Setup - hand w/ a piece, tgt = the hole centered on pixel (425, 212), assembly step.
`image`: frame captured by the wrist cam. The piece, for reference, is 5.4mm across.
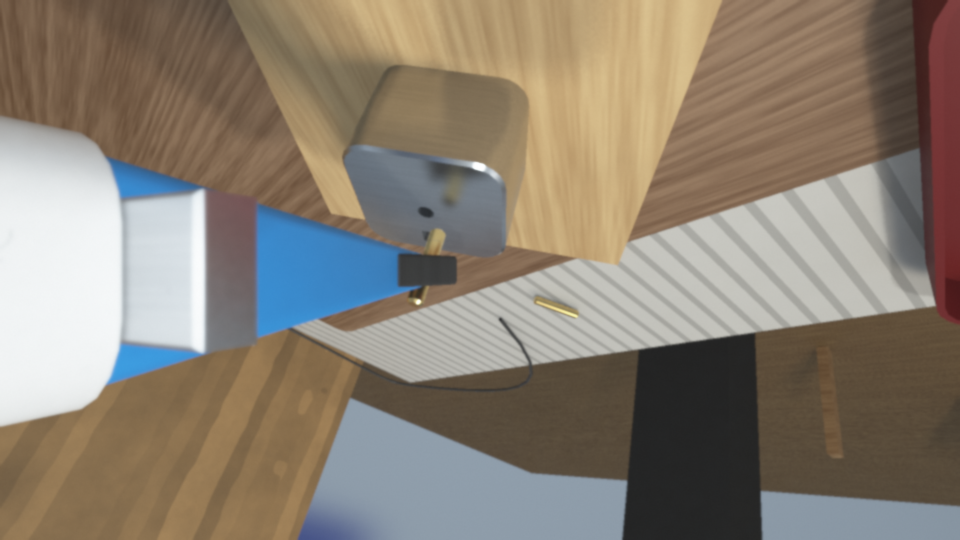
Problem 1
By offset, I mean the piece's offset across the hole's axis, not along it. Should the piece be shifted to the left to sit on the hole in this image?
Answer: Yes
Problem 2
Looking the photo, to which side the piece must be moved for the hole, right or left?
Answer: Left
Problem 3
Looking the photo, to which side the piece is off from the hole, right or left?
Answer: Right
